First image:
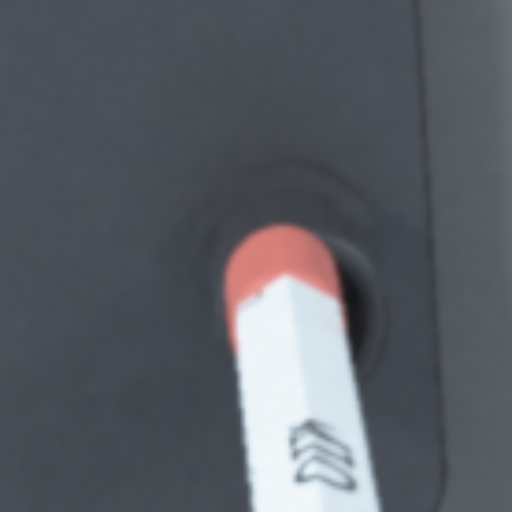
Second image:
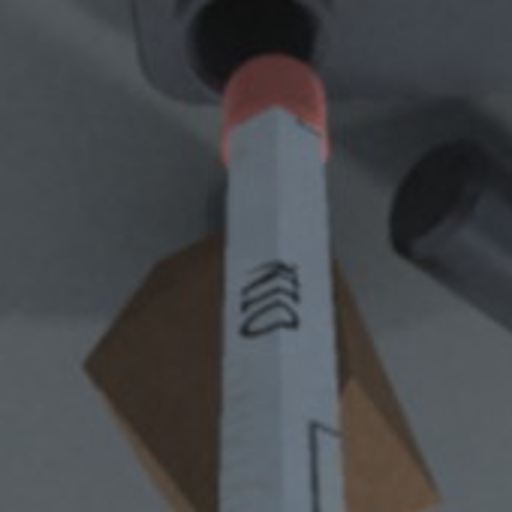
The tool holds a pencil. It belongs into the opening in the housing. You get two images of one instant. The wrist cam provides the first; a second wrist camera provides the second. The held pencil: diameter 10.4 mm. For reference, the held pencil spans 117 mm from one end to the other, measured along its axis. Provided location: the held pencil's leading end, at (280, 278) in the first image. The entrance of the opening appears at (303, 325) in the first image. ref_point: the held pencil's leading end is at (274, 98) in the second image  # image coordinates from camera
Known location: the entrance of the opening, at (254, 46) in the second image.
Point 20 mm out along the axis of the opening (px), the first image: (315, 374)
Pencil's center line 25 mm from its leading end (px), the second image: (276, 227)
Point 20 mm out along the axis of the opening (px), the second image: (255, 182)
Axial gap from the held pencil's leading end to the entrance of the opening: 2 mm
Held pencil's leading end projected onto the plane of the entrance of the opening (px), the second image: (274, 84)
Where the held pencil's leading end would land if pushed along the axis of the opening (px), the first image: (279, 274)
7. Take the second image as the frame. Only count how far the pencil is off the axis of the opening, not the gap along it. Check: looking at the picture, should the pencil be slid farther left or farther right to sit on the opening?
Farther left
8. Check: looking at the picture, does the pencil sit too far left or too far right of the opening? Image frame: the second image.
Too far right
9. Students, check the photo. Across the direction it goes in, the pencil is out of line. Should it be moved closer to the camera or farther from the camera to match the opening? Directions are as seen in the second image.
Closer
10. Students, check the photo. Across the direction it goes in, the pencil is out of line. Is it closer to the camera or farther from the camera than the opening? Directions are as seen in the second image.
Farther
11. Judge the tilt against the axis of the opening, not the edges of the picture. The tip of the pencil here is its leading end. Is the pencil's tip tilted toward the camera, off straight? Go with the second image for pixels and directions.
No.
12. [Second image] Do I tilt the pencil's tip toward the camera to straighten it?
Yes.
